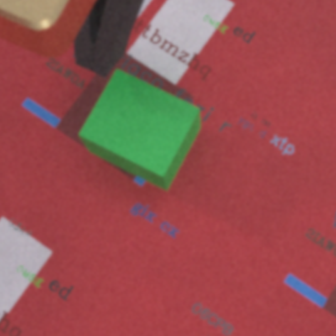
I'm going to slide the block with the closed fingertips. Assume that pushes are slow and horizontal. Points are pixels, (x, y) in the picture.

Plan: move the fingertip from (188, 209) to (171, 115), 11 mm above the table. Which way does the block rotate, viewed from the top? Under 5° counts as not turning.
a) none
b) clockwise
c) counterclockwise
c
